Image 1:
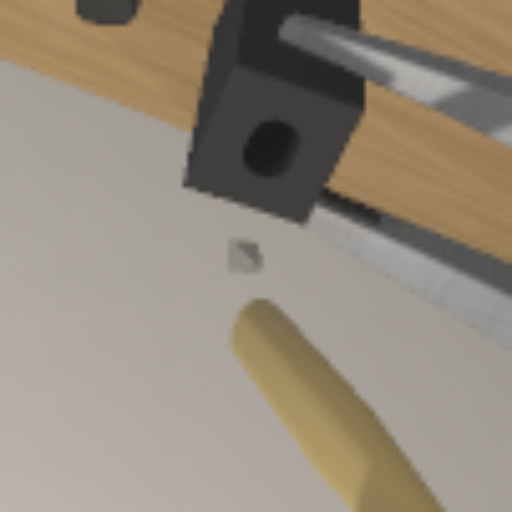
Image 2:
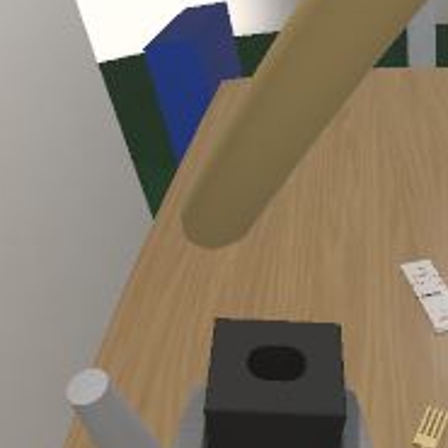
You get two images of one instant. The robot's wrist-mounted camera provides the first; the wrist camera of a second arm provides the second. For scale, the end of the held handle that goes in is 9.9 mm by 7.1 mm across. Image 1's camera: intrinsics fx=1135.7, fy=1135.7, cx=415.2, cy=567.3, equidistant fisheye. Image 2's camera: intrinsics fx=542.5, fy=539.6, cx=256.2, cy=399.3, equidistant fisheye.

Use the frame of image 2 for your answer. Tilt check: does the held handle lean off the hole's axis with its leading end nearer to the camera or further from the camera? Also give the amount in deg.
10.7 degrees further
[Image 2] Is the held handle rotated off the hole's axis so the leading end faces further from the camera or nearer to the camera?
Further
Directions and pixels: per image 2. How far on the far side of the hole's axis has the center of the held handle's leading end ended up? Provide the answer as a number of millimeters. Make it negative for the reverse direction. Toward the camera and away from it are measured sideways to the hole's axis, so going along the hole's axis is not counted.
-1.6
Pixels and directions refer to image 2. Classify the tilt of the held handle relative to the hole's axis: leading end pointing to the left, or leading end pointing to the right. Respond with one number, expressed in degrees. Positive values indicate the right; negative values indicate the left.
-24.8
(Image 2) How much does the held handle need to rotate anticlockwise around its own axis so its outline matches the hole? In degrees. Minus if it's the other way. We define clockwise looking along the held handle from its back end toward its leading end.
0.1
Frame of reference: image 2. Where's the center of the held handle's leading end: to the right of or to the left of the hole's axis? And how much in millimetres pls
11.8 mm left
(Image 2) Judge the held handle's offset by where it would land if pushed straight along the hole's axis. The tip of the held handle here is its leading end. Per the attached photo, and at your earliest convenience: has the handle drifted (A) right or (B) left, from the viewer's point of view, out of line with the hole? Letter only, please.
B
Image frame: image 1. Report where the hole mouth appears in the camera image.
(271,149)
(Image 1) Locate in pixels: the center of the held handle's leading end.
(249,322)
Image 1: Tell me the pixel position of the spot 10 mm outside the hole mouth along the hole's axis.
(269,181)
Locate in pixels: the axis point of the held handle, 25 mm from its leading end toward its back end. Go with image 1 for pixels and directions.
(296,380)
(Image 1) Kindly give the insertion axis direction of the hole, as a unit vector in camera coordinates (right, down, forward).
[-0.06, -0.79, 0.61]
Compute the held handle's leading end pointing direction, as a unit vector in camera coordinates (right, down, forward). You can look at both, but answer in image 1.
[-0.37, -0.49, 0.79]
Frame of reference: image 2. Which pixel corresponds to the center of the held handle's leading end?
(203,236)
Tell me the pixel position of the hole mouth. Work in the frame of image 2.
(276,362)
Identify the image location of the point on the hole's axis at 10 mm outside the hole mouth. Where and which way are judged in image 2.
(279,326)
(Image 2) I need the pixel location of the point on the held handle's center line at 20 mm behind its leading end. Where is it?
(266,135)
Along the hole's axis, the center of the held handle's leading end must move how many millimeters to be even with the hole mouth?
31.1 mm
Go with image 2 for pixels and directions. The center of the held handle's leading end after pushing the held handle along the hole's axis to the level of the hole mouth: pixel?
(213,369)
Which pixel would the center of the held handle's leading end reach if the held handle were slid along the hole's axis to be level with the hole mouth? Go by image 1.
(258,207)
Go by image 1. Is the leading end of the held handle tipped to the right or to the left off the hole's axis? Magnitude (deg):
15.5 degrees left
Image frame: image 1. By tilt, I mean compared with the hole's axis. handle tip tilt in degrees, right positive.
-15.5
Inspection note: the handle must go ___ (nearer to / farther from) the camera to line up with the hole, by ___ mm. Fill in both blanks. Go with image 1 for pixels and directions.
Nearer to, 11.8 mm
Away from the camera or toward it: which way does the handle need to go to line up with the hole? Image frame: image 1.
toward
